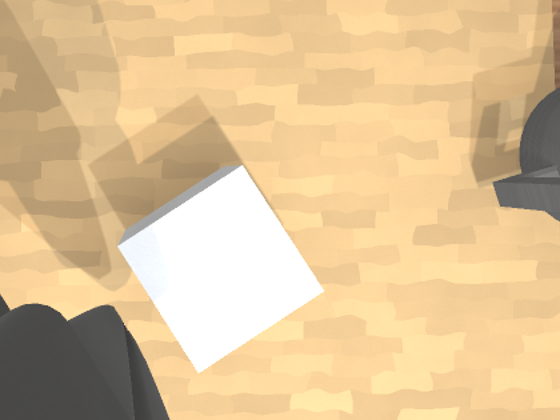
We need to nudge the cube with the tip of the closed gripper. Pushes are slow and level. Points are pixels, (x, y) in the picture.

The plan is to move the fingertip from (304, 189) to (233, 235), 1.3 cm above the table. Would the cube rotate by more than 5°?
No.
